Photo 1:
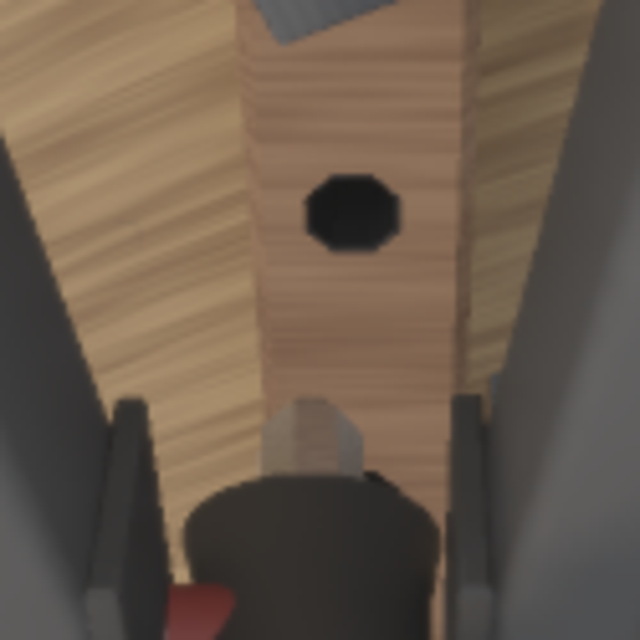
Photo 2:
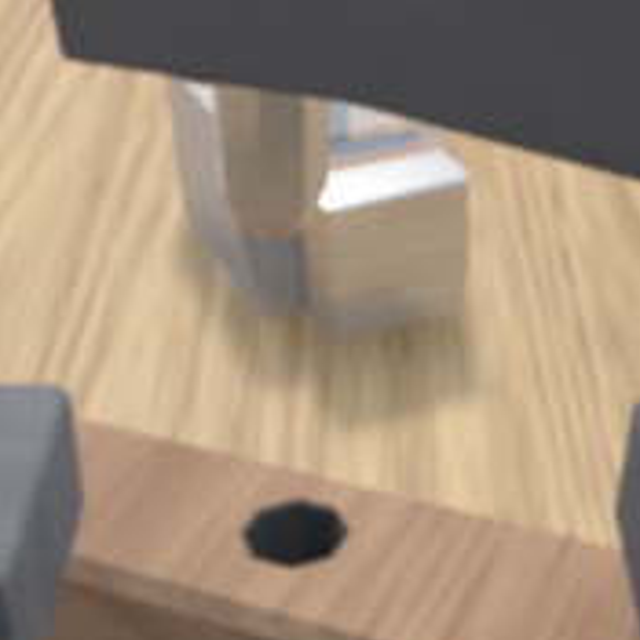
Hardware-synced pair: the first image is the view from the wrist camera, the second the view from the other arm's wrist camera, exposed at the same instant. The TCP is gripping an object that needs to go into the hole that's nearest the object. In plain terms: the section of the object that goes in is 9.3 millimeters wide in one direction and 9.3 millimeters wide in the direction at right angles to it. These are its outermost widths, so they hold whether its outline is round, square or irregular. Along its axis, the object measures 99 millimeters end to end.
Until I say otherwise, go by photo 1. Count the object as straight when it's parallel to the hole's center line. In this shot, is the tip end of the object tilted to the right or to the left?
It's tilted to the left.
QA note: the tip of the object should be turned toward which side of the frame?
Right
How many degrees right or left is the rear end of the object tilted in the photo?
3° right.
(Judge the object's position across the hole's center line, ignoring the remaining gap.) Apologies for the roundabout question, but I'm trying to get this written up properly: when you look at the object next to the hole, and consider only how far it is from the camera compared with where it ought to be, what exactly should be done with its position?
Move it closer to the camera
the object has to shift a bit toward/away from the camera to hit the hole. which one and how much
toward, 1.5 mm
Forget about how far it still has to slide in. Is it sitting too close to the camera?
No
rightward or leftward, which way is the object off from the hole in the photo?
leftward
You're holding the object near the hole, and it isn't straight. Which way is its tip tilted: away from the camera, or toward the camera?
away
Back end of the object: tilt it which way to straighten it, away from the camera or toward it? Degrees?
Away from the camera, 5°
